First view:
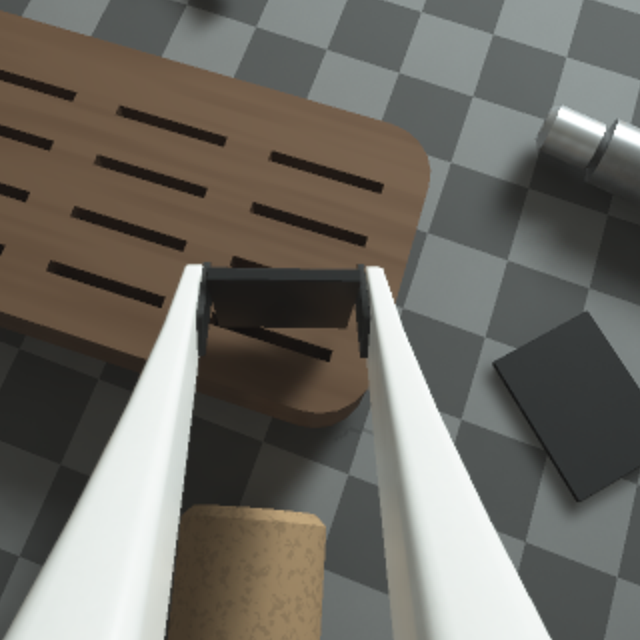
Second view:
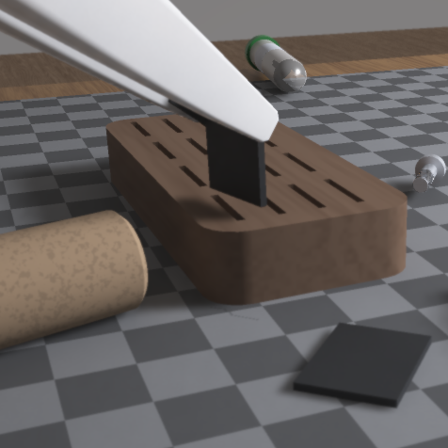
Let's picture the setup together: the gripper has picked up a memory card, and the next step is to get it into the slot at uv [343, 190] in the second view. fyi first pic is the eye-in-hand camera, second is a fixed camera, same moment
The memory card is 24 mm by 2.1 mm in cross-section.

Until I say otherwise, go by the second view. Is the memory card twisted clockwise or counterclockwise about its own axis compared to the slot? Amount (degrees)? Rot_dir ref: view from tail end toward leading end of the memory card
counterclockwise, 17°

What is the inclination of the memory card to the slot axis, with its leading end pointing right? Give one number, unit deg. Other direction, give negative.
0

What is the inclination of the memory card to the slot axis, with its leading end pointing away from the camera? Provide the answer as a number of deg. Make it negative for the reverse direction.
1

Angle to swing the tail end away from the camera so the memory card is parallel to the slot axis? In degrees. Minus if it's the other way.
1

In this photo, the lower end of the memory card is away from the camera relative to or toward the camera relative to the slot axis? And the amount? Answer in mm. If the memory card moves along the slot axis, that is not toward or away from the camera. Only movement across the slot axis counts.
toward, 14 mm

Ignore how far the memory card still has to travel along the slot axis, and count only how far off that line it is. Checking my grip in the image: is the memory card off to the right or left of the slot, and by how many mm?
Left, 31 mm

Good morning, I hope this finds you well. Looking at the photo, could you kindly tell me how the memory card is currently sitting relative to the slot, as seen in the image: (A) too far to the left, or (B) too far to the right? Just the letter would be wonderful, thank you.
A

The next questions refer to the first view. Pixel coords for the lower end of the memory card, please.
(282, 322)

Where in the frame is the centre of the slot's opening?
(325, 172)

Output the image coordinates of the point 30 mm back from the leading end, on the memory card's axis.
(283, 278)

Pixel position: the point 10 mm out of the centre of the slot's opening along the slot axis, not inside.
(328, 151)

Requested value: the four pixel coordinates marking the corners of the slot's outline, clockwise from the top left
(271, 150), (384, 183), (381, 194), (267, 160)

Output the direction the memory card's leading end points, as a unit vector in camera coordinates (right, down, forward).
[-0.01, 0.35, 0.94]

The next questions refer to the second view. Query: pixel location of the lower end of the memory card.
(237, 196)

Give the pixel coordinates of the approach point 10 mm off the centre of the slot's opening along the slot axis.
(342, 157)

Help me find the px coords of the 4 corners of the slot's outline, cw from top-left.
(322, 179), (329, 178), (365, 201), (357, 202)

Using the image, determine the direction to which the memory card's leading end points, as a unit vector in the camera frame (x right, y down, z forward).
[0.01, 0.93, 0.36]

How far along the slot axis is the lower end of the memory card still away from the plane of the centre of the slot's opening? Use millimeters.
3 mm

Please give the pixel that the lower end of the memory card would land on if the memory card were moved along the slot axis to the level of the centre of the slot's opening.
(237, 207)

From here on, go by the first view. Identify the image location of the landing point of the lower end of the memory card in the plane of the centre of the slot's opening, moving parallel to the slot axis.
(282, 326)

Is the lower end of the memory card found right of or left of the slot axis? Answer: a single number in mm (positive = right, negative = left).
-6

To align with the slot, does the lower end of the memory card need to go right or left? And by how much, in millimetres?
right, 6 mm
